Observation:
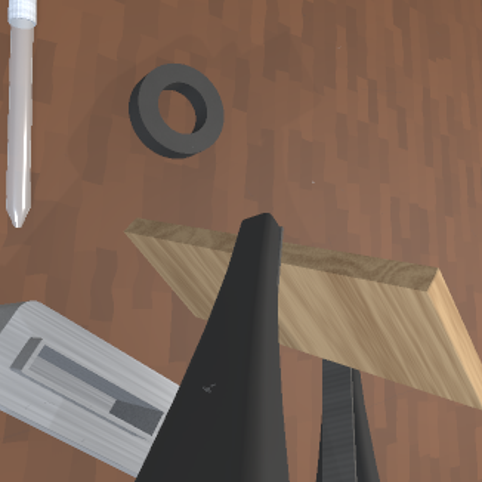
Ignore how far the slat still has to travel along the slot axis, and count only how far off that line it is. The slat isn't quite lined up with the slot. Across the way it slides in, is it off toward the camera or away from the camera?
away
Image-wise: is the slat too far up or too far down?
Too far up
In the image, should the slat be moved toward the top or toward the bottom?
Bottom
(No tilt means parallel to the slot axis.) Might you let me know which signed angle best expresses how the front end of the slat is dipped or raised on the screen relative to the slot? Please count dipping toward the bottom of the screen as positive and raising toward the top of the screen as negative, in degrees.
-12°
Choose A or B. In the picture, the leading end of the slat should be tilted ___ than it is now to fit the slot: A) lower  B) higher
A
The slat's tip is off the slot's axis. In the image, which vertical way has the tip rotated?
Up
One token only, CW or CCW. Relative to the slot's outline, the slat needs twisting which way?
CCW
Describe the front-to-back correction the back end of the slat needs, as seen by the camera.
Leaning toward the camera
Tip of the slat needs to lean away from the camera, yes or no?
Yes
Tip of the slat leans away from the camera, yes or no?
No
